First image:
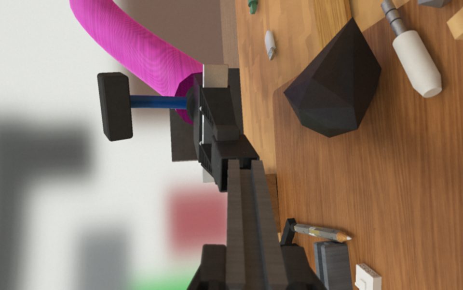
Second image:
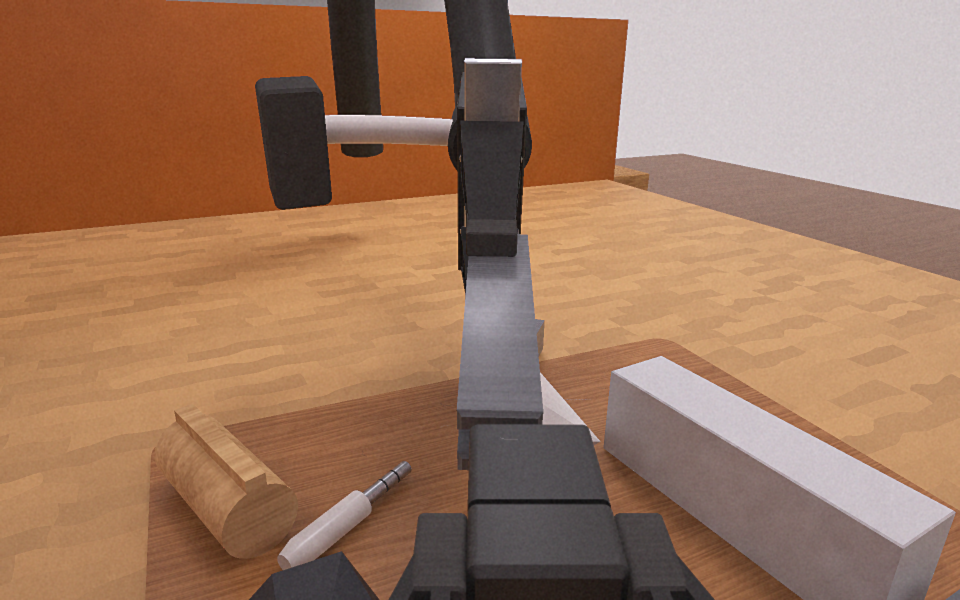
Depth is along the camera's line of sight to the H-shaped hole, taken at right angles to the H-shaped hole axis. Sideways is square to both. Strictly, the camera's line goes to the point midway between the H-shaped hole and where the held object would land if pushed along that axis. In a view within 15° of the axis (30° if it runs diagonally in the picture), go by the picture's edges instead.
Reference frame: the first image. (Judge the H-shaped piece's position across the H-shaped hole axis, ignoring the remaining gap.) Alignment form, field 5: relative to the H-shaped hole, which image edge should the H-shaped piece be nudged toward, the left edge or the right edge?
Left edge
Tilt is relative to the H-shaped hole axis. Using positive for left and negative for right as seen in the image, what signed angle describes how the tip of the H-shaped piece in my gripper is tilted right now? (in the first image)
-10°
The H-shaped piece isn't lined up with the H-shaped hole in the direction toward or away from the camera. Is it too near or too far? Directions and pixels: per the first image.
Too near
